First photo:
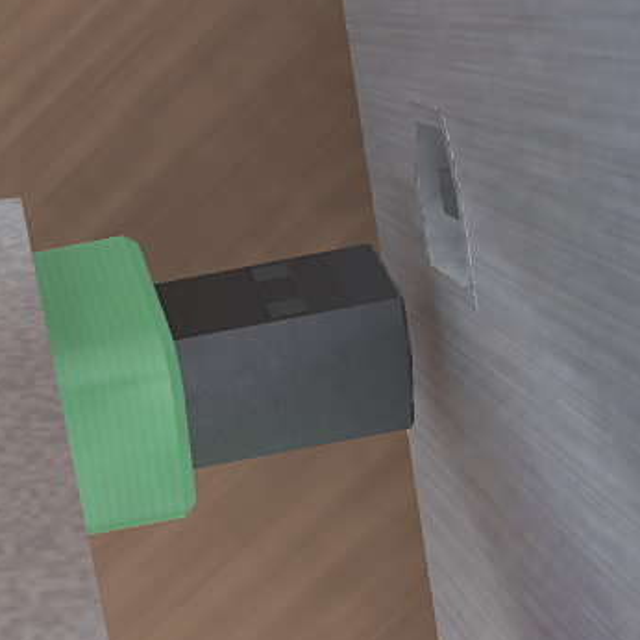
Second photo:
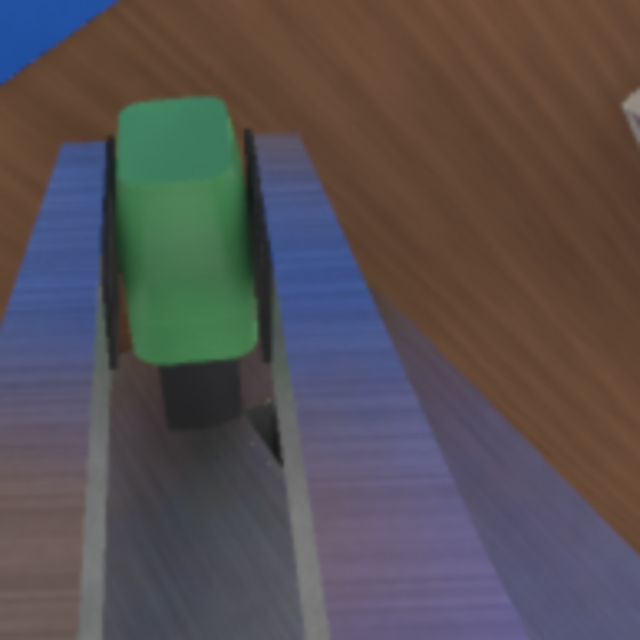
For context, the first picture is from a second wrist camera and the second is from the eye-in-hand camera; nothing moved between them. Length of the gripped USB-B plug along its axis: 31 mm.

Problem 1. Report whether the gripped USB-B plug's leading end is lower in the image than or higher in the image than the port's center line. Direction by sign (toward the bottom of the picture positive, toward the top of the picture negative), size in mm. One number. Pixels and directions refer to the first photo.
6
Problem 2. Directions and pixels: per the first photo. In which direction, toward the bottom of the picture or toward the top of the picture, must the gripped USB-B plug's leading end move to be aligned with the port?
Up
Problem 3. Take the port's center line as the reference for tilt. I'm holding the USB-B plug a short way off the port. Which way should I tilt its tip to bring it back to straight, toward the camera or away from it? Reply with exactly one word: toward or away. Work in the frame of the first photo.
toward
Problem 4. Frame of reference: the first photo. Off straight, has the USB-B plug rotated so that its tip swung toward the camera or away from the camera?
Away from the camera
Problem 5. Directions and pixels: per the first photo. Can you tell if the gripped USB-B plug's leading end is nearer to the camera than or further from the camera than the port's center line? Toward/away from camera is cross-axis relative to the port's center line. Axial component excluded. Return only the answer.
Further
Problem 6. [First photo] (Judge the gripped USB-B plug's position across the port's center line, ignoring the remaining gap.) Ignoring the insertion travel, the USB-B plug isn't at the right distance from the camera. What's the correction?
Bring it closer to the camera.
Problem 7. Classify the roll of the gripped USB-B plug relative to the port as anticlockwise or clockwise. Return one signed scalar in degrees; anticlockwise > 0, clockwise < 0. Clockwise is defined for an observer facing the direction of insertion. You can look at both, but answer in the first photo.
-23
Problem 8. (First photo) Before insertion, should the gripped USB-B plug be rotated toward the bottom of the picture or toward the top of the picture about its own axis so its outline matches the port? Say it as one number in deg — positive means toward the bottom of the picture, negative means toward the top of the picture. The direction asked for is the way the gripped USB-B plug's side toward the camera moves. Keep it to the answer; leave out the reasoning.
-23
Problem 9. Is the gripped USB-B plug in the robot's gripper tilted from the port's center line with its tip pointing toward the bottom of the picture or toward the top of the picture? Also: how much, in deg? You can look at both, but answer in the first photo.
0 degrees
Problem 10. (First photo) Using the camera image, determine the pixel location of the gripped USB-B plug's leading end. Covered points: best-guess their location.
(391, 328)
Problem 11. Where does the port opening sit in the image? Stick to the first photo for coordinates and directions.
(439, 201)
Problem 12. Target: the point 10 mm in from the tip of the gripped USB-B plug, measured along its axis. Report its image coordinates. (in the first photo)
(202, 363)
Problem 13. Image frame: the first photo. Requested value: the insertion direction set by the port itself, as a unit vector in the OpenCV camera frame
[0.98, -0.18, -0.09]
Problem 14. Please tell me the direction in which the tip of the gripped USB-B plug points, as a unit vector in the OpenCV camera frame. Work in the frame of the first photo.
[0.98, -0.19, -0.04]
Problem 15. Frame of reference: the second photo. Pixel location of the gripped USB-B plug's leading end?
(204, 398)
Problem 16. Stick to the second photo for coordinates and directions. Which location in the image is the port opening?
(296, 425)
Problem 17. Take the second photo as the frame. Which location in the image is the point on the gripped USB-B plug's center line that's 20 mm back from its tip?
(185, 244)
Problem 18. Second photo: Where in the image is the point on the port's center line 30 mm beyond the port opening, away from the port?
(275, 172)
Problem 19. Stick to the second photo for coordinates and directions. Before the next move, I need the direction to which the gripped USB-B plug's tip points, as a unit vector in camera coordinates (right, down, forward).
[0.11, 0.78, 0.61]
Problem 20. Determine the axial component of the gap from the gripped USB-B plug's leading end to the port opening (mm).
2
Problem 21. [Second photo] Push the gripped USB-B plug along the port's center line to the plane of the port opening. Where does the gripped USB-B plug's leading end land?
(206, 414)
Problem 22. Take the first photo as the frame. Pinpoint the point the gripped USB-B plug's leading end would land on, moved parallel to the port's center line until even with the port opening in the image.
(433, 320)
